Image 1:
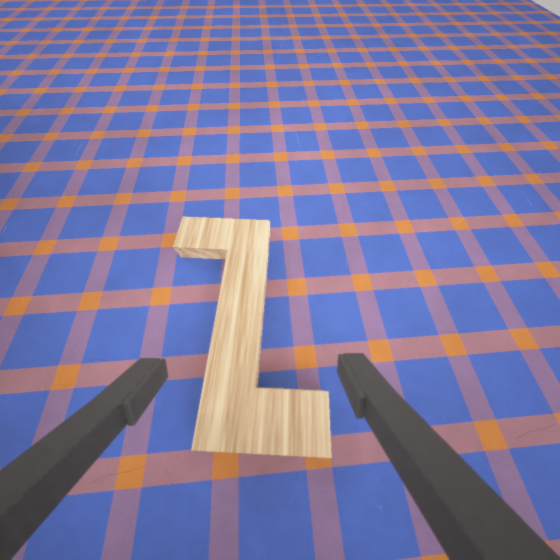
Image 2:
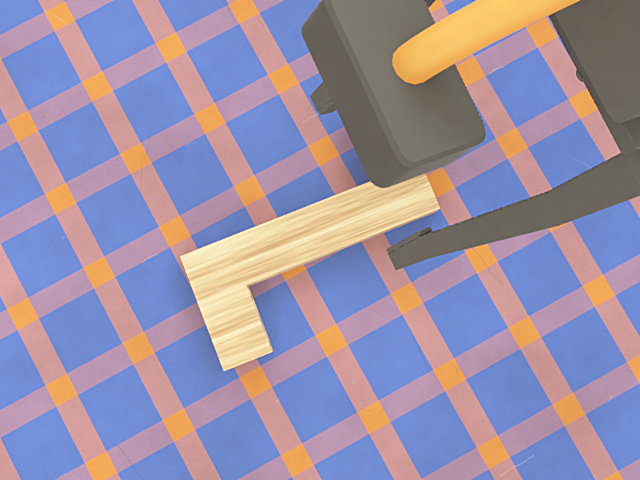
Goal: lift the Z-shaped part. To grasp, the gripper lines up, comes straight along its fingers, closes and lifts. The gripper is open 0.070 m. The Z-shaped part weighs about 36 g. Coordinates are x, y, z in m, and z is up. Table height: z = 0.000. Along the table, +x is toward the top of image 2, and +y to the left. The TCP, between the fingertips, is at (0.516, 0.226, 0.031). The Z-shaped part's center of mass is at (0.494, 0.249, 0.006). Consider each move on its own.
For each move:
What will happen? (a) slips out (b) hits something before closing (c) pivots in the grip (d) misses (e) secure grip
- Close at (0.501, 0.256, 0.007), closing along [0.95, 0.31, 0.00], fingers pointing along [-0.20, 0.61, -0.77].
e
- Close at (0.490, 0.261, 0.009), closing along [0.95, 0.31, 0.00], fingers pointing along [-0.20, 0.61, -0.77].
e
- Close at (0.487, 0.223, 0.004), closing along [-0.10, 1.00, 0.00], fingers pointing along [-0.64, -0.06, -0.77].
b
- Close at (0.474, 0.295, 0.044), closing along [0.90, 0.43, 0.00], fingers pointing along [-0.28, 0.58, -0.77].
d
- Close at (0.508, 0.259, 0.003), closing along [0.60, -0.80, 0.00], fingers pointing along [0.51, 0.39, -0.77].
b
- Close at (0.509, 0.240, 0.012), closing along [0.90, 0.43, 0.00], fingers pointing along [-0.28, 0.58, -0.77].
e
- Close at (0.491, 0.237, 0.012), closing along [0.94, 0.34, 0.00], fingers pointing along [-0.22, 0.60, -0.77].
e
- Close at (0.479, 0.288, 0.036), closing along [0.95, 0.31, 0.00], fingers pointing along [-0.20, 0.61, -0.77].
d
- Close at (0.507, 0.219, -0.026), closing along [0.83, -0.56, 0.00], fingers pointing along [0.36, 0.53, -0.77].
b
